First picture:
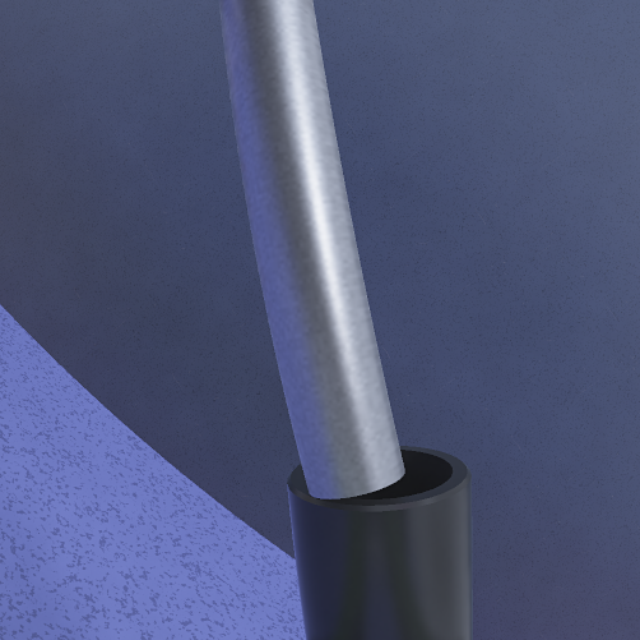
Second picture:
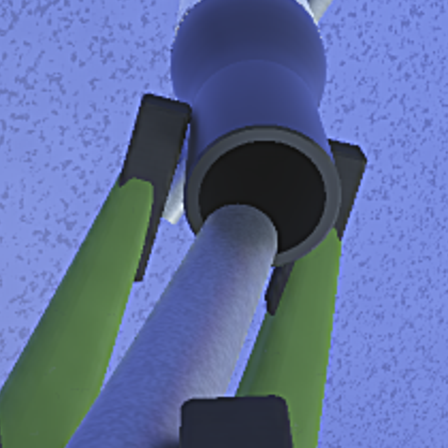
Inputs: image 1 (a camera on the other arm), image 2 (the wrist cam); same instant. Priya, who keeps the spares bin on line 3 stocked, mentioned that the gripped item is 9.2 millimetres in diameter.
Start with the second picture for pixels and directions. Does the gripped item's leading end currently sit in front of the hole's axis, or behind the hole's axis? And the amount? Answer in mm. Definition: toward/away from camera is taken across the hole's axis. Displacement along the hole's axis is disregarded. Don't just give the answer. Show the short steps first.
The second picture: tip at (238, 240), hole at (262, 199)
The first picture: tip at (356, 480), hole at (378, 471)
Let g be the gap along the axis, d the offset away from the second picture's camera, and s the offset to the right in the second picture
s ≈ -3.1 mm
In the second picture it looks 4.6 mm out along the axis: 0.38 g + 0.92 d + 0.03 s = 4.6
In the first picture it looks -0.8 mm out along the axis: 0.94 g - 0.33 d + 0.07 s = -0.8
Solving: g = 1.0 mm, d = 4.7 mm
Answer: 4.7 mm behind

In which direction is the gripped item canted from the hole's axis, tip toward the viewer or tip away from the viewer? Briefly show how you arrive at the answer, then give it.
Tip at (238, 240)
30 mm back along its center line: (189, 344)
If it were straight, that would be at (243, 370)
The difference has a component of 26.8 px toward the viewer
At about 8.98 px/mm, that's 26.8 / 8.98 = 3.0 mm
Its tail end leans asin(3.0 / 30) = 6° that way, so its tip points away from the viewer
Answer: Away

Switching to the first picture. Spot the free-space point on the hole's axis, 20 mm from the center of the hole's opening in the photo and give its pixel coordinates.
(371, 273)

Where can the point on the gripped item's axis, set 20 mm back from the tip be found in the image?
(309, 269)

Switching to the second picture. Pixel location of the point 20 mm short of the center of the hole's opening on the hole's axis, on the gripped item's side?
(269, 273)

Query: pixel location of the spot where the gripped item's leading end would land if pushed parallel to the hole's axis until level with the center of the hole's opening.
(238, 237)

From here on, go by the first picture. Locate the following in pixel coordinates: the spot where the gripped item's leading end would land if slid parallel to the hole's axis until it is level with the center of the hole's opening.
(357, 490)
